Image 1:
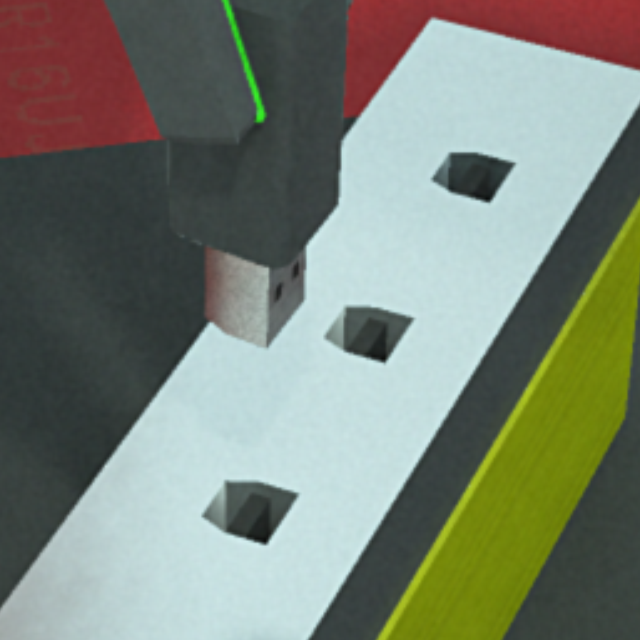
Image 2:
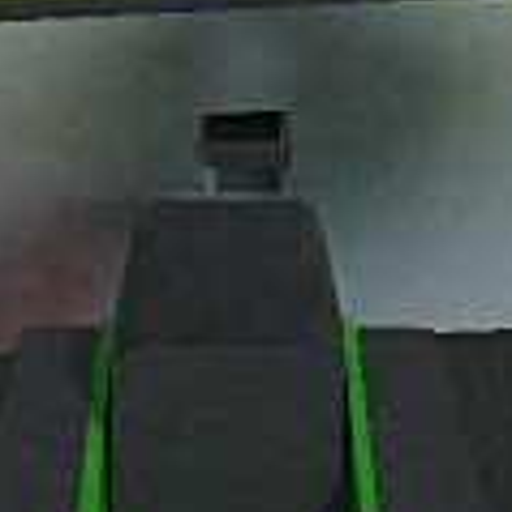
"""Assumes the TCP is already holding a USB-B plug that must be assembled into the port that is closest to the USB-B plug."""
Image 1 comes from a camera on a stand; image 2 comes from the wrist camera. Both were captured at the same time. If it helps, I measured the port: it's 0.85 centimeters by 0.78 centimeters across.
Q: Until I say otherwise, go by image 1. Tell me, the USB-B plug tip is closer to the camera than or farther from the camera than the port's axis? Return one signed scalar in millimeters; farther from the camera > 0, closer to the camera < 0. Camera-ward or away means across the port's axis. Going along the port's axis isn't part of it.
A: 0.5
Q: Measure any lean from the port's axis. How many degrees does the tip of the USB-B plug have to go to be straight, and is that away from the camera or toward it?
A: 3°, toward the camera
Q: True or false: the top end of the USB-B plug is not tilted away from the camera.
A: True
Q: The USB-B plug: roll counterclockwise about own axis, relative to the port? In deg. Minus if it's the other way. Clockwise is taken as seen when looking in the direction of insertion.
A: -3
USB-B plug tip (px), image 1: x=251, y=314
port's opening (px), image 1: x=248, y=508
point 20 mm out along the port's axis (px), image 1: x=247, y=356
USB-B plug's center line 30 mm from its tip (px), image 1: x=258, y=59
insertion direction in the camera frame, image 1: [-0.03, 0.71, 0.70]
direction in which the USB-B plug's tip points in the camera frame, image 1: [-0.05, 0.68, 0.73]
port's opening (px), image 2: x=243, y=156
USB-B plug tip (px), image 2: x=228, y=243
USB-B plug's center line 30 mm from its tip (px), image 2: x=228, y=395
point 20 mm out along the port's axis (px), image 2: x=237, y=226
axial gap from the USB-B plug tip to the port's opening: 24.8 mm
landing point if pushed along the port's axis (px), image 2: x=236, y=154
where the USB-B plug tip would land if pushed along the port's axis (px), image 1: x=252, y=505
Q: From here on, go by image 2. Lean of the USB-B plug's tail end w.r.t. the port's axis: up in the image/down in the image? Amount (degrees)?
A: up, 2°
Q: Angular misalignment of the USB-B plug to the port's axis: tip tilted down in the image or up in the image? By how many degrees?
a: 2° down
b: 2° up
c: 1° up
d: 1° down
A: a
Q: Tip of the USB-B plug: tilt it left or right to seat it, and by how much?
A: Right by 2°
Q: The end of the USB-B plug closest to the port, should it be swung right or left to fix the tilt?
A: It should be swung right.
